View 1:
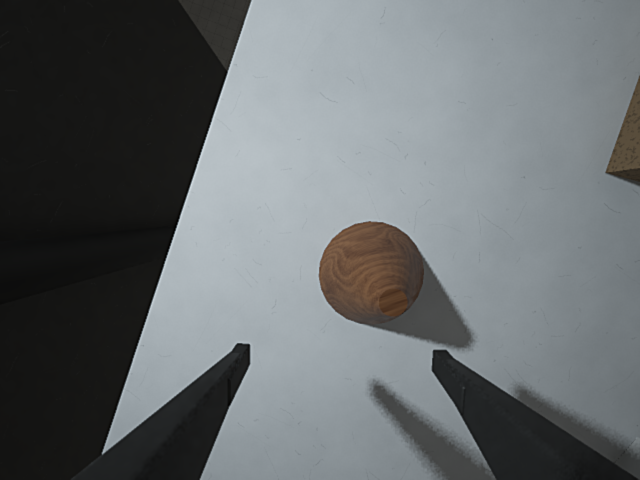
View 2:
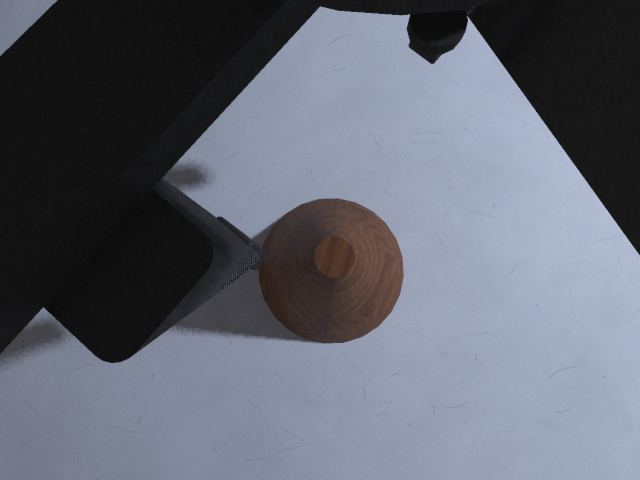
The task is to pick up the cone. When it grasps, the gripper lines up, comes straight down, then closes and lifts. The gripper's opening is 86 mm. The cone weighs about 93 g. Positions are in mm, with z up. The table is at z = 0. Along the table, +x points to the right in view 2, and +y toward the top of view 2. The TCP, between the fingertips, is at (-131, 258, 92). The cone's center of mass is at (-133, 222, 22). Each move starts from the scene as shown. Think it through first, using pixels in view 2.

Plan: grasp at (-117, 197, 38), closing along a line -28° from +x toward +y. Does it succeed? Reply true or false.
Open fingertips: (284, 274) and (453, 364)
Their height above the table: 38 mm
Way in: a finger hits the cone at (287, 263).
Answer: false

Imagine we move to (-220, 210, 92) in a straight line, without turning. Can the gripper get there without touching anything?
Path of the gripper's tip: (341, 147) to (67, 288)
Height above the table: 92 mm to 92 mm
Nothing is in the way.
Answer: Yes.
